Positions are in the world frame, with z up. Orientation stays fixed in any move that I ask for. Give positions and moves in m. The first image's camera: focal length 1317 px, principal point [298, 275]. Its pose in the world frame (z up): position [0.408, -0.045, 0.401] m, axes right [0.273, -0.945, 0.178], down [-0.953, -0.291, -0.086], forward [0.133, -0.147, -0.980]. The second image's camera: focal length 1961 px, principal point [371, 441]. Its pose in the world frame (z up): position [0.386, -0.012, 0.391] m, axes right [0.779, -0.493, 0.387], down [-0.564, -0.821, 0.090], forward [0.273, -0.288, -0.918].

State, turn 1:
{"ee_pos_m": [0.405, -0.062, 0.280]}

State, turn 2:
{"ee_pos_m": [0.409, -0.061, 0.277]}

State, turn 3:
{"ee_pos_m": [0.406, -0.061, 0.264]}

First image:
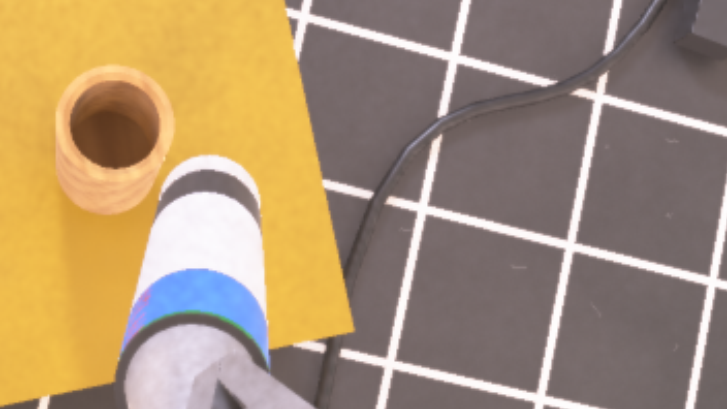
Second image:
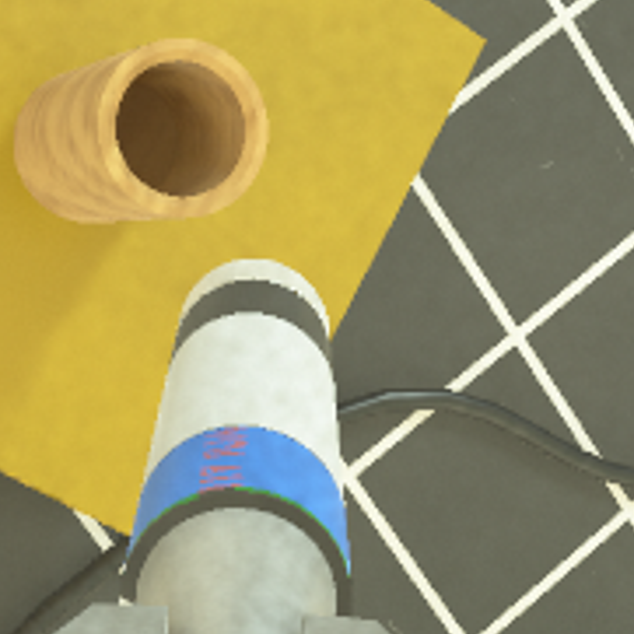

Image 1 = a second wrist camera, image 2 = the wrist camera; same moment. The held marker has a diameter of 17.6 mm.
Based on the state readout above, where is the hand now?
[0.406, -0.061, 0.264]
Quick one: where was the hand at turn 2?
[0.409, -0.061, 0.277]
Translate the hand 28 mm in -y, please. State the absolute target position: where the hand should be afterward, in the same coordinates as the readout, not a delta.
[0.406, -0.089, 0.264]
